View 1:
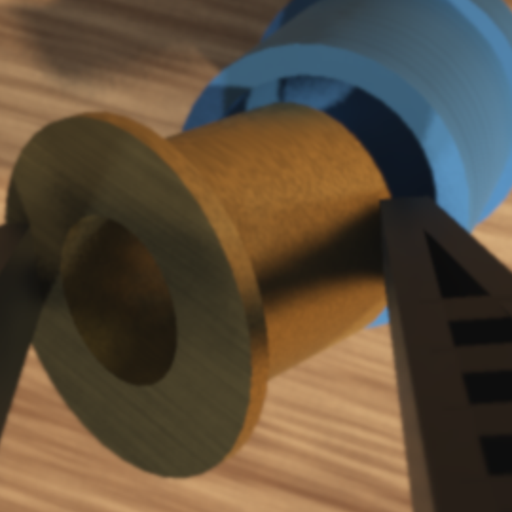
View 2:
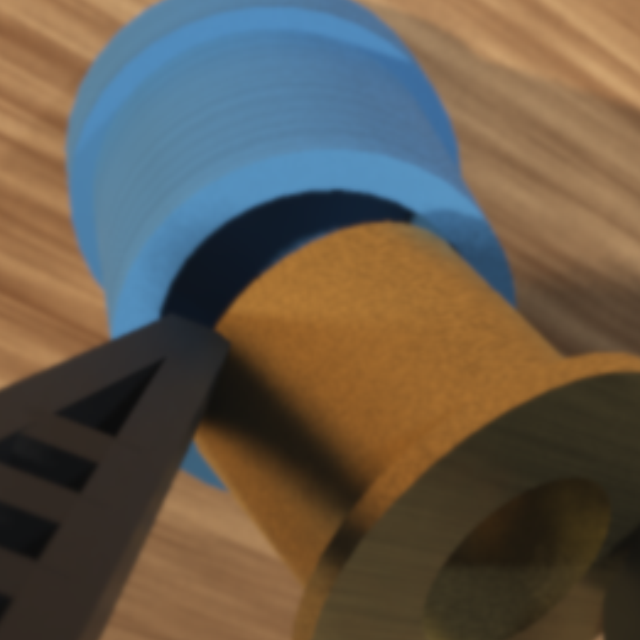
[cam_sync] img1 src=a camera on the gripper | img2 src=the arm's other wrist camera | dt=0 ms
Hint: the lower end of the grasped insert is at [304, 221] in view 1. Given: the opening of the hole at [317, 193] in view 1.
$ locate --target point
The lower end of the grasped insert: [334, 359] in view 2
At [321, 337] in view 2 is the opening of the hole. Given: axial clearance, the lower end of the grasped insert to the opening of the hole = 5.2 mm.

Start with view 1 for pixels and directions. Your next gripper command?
Tilt the grasped insert's back end 24 degrees right, pivoting on its leading end. Move the grasped insert 1.0 mm toward the top of the picture. Then guide it straight in.
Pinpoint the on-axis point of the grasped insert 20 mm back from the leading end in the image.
[156, 284]
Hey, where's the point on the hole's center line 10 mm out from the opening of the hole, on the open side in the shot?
[285, 230]
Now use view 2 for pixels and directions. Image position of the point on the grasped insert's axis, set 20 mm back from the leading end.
[481, 524]
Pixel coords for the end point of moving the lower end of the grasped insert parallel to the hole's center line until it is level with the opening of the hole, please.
[323, 326]
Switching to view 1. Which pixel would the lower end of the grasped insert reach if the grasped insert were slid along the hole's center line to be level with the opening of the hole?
[319, 202]
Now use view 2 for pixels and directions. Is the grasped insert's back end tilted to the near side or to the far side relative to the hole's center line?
far side
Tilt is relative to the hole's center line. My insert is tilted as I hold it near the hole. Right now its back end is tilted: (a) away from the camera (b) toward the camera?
a
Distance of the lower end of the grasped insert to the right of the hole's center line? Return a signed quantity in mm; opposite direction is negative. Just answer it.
0.4
